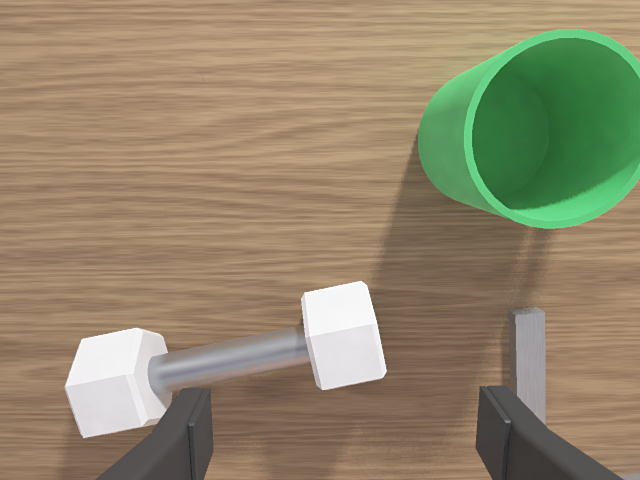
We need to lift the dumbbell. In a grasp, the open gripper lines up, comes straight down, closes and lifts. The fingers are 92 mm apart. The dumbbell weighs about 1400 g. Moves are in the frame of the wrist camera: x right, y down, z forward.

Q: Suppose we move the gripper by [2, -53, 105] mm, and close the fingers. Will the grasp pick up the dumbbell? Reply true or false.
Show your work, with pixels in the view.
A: Open fingertips: [259, 256] and [418, 255]
Their height above the table: 37 mm
Way in: clear.
Between the pads: nothing. They close 10 mm to the side of it.
Answer: false

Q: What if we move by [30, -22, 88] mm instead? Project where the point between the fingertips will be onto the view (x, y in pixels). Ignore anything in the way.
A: [391, 313]

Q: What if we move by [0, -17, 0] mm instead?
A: [345, 368]

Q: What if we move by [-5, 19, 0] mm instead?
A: [331, 473]
